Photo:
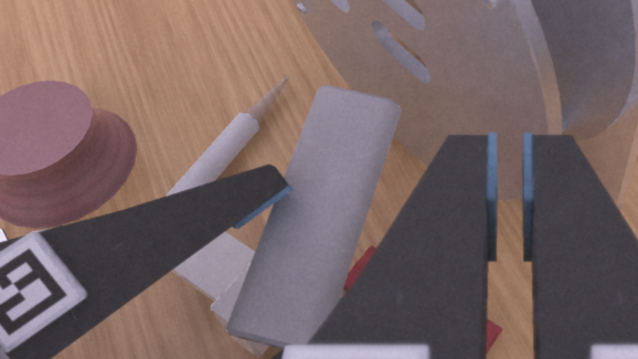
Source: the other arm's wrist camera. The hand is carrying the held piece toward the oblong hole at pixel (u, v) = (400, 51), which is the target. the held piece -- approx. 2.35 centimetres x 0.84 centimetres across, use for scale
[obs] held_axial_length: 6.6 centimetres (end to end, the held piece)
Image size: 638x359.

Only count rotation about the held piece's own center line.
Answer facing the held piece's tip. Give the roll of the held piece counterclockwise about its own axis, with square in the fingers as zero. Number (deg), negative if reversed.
-33

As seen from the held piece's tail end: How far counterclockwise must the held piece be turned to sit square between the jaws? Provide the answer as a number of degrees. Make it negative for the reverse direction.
-33

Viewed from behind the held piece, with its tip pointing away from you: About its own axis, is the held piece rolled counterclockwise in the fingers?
yes

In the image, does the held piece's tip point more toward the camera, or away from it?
away

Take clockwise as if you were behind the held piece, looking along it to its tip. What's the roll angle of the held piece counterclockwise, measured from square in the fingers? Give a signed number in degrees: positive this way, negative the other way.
33
